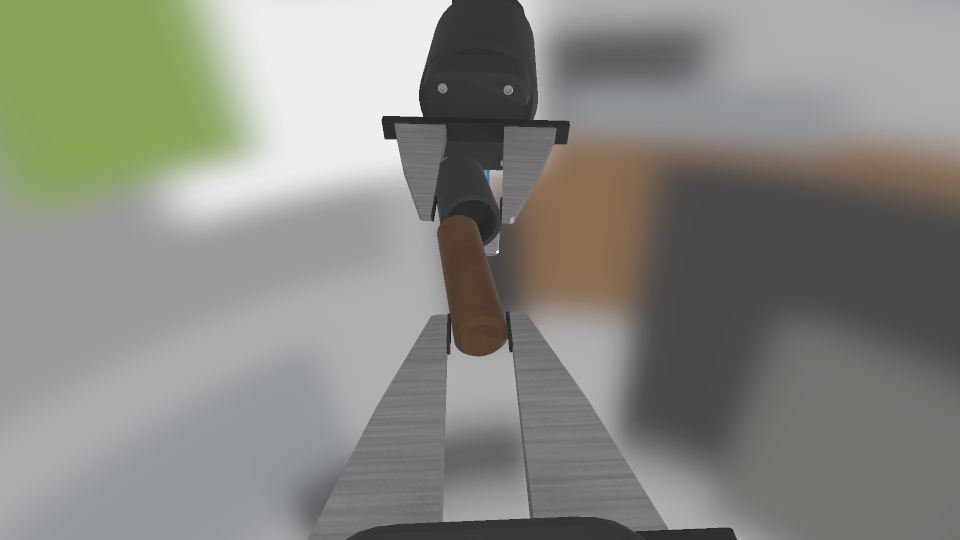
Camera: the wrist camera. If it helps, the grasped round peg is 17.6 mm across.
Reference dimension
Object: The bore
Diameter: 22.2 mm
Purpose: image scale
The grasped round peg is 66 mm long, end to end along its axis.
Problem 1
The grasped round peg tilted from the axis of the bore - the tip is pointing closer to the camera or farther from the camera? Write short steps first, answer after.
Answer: Tip at [457, 230]
50 mm back along its center line: [475, 308]
If it were straight, that would be at [473, 303]
The difference has a component of 5.5 px farther from the camera
At about 2.3 px/mm, that's 5.5 / 2.3 = 2.4 mm
Its tail end leans asin(2.4 / 50) = 3° that way, so its tip points closer to the camera
Final answer: closer
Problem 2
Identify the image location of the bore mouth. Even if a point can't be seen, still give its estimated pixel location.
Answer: [471, 223]
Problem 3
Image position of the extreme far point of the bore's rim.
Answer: [476, 244]
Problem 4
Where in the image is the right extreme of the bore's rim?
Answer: [496, 216]
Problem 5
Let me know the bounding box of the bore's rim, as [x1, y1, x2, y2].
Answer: [445, 199, 496, 245]
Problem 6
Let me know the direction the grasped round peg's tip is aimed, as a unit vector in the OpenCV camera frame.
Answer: [-0.16, -0.60, 0.78]
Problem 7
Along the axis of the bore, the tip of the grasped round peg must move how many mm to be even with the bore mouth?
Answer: 5.4 mm
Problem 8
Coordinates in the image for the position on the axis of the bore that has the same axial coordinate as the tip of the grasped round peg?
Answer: [473, 229]
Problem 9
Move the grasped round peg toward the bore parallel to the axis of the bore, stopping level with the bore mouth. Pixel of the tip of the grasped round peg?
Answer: [455, 224]
